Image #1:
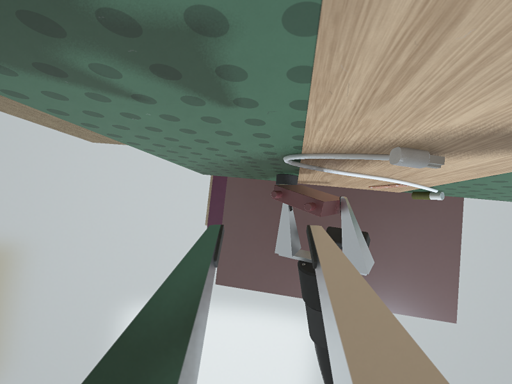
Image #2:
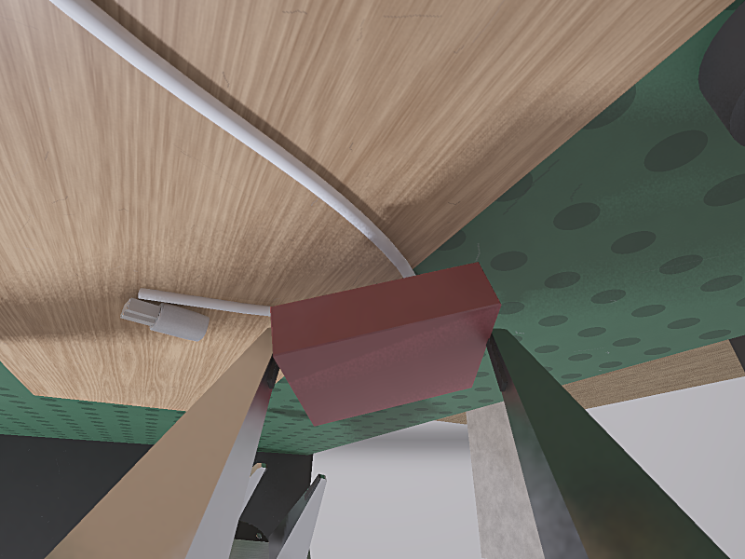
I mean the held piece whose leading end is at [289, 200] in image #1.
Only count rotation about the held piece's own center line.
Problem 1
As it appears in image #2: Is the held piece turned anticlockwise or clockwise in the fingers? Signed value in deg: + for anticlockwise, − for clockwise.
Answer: 13.9
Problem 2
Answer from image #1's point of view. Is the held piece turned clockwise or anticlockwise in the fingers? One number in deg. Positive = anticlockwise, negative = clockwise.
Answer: -13.9
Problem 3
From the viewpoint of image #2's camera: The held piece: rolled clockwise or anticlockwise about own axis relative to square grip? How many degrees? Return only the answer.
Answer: 13.9° anticlockwise
